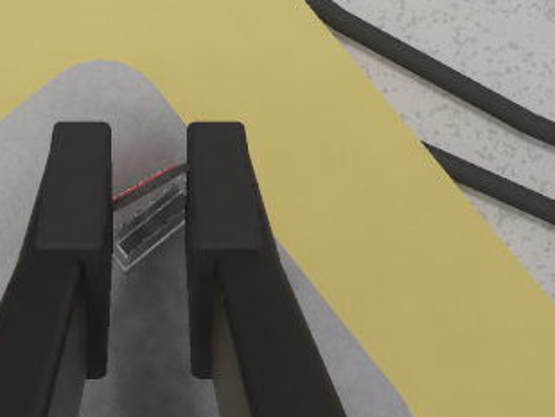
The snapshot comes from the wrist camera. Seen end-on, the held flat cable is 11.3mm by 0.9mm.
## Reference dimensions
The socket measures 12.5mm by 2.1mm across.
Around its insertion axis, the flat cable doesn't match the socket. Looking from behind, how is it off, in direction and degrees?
Clockwise by 10°
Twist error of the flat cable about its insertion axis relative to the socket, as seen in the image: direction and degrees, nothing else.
clockwise 10°
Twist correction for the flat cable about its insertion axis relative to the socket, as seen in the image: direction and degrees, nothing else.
counterclockwise 10°
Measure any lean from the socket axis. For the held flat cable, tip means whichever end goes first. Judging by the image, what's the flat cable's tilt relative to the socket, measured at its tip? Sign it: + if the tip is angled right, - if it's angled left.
-5°
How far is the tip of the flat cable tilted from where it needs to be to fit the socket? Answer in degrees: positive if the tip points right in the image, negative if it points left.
-5°
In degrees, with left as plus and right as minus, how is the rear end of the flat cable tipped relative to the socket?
-5°
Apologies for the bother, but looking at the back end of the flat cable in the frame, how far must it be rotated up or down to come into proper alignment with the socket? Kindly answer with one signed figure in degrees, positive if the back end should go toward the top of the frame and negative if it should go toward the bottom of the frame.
-4°
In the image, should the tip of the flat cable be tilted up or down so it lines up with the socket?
up
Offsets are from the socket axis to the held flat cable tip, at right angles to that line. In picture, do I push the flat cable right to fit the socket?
Yes
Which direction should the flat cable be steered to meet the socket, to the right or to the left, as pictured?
It should be steered to the right.
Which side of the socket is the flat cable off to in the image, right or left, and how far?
Left, 2.6 mm
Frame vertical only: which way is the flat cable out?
Toward the top
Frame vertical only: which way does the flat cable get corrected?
Toward the bottom
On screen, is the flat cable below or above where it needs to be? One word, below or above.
above
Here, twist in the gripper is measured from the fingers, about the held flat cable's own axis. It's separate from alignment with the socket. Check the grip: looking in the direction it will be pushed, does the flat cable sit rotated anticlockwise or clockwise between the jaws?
It sits rotated anticlockwise between the jaws.
